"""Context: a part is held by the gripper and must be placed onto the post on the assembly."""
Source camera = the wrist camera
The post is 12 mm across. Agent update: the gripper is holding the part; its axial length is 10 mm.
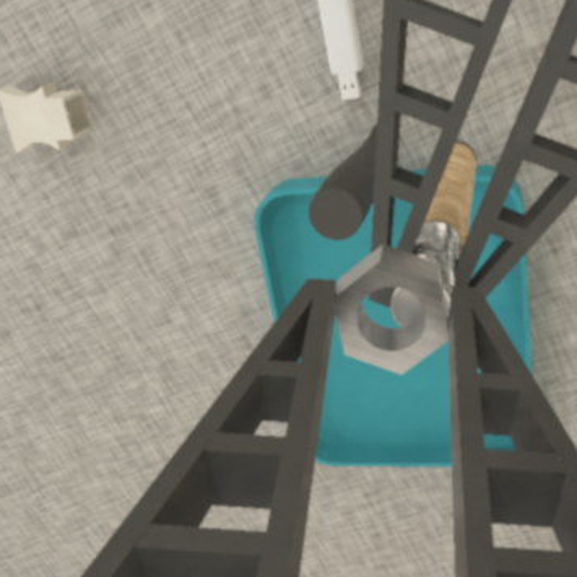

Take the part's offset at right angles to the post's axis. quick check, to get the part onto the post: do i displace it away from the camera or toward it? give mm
away from the camera, 0.8 mm
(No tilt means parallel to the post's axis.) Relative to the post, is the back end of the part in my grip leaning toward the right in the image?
Yes
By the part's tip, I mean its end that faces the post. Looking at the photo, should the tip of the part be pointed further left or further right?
It should be pointed further right.
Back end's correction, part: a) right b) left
b
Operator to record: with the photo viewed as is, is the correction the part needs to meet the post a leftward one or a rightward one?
Rightward
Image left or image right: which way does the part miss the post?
Image left
